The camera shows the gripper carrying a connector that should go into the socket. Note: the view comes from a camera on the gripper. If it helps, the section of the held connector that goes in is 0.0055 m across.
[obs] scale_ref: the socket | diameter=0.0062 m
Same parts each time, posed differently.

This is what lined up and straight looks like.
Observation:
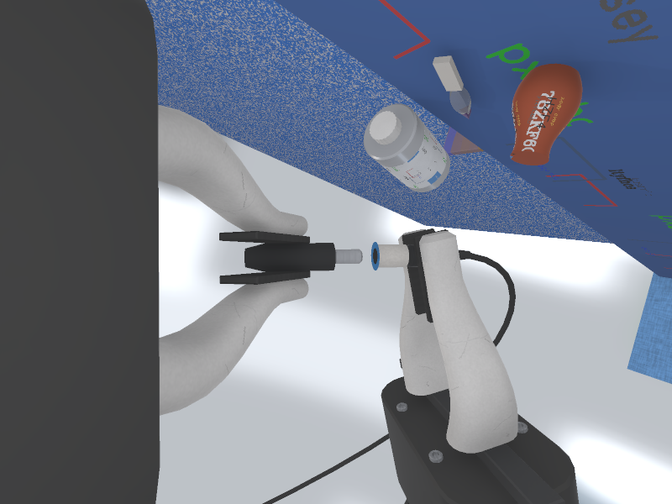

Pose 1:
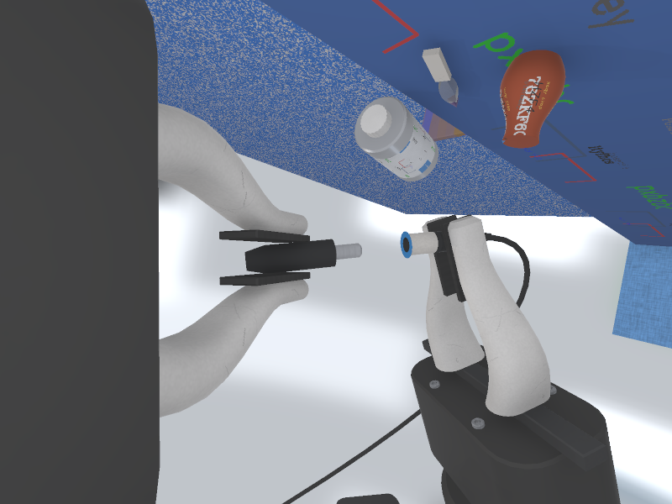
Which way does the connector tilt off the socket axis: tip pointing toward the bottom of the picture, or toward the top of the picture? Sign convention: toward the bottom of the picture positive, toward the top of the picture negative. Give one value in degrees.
0
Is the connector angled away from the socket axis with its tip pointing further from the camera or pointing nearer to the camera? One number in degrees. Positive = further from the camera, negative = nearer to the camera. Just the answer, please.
0
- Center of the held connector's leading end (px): (360, 250)

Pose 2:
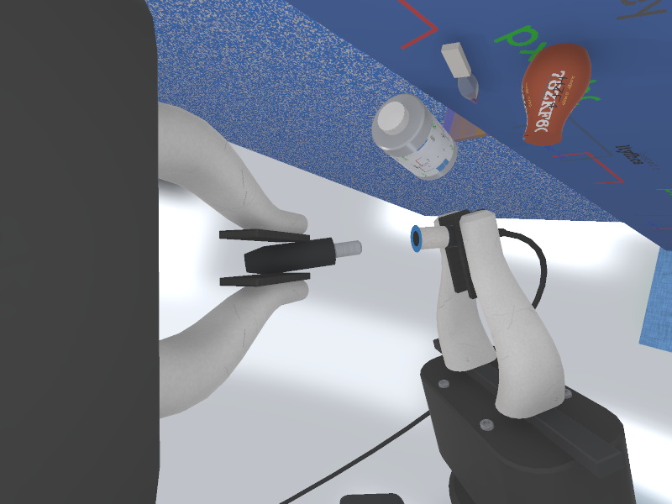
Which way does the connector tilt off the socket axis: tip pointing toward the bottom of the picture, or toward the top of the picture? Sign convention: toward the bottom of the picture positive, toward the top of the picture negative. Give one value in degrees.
-4
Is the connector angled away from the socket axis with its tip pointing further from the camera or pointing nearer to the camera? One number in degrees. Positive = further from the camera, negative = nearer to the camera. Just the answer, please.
0
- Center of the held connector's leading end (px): (360, 247)

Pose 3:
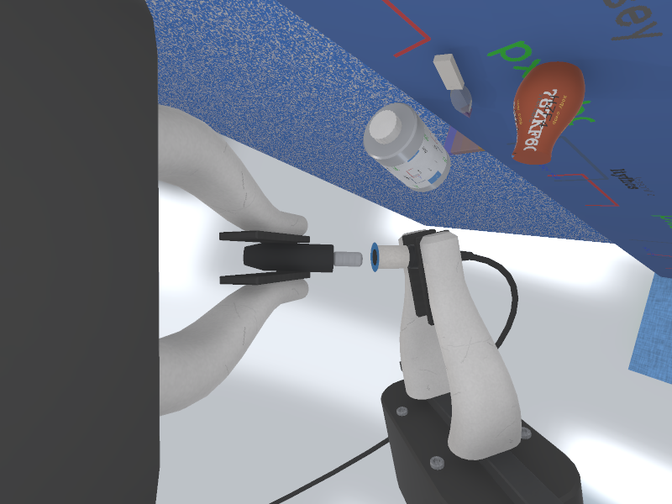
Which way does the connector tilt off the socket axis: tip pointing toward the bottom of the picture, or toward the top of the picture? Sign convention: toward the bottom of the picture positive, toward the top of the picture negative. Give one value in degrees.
+3
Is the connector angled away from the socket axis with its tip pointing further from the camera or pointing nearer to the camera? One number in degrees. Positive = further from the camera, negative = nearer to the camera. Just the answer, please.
-5
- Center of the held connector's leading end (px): (361, 259)
